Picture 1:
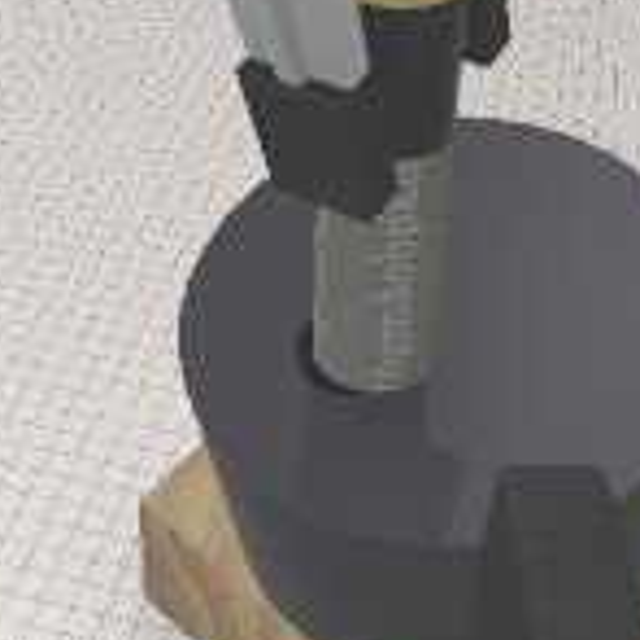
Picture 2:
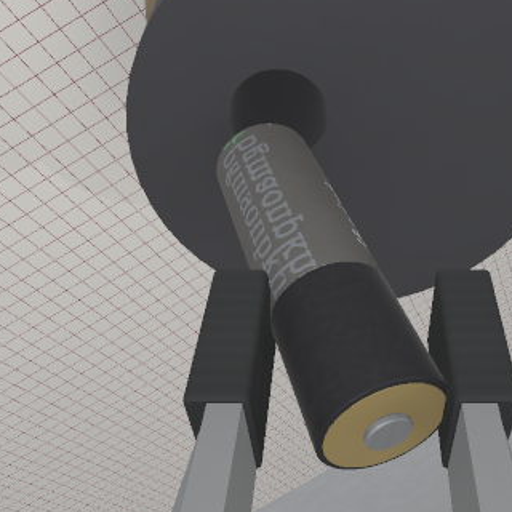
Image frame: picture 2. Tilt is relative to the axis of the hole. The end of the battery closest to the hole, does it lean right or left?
It leans left.
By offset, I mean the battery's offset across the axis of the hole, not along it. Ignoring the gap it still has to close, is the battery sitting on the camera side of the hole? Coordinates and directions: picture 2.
No
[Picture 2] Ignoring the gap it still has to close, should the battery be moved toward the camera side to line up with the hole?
Yes
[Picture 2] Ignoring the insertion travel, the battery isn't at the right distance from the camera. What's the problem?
It's too far from the camera.
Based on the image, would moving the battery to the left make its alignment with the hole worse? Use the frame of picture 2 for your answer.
Yes
